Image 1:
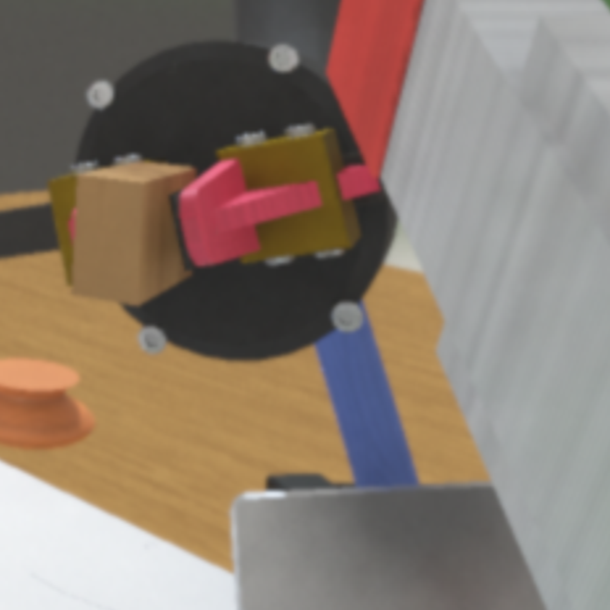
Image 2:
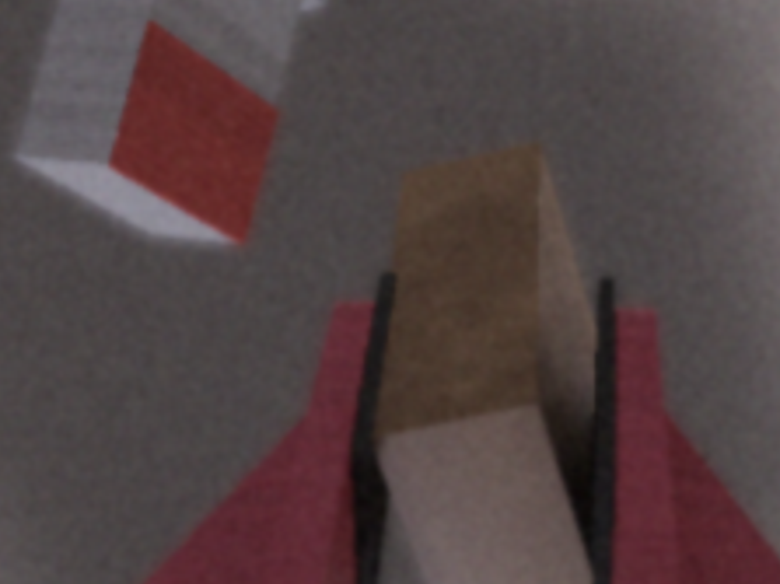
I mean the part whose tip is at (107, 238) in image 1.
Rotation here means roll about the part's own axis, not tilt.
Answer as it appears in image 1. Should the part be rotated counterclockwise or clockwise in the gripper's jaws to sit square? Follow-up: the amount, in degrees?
counterclockwise, 15 degrees
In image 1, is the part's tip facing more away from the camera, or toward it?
toward
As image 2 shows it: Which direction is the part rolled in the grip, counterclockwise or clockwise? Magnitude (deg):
counterclockwise, 15 degrees
